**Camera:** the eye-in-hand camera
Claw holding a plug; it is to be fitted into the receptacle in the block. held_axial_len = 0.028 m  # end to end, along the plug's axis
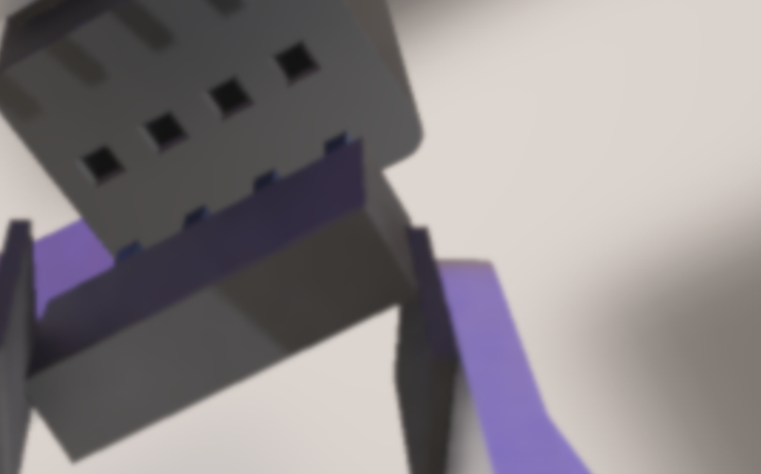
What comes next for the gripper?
Swing the plug's back end 5° right and 11° away from the camera, pivoting on its leading end. Move the plug 4 mm left and 3 mm towards the camera. Then push it straight in.
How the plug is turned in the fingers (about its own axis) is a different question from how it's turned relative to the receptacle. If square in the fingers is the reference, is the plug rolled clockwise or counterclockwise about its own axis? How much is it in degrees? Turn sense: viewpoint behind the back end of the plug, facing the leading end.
Counterclockwise, 32°
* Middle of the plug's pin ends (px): (235, 201)
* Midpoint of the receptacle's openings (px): (195, 115)
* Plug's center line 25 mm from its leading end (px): (216, 321)
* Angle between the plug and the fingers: 10°
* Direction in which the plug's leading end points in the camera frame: [0.08, -0.28, 0.96]
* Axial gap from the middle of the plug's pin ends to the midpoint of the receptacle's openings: 12 mm
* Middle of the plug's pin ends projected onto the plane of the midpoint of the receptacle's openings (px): (232, 139)
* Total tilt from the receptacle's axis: 12°
